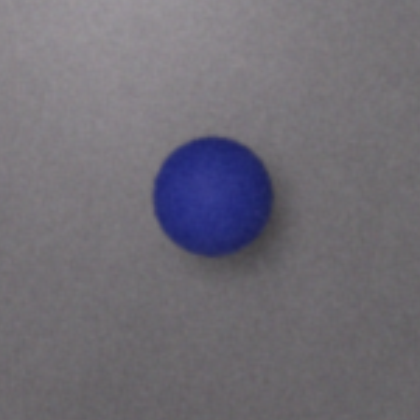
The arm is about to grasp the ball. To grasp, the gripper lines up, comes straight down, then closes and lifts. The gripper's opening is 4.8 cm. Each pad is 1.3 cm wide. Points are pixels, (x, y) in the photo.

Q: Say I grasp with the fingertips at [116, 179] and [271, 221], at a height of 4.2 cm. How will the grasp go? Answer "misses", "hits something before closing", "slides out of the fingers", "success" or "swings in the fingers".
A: misses
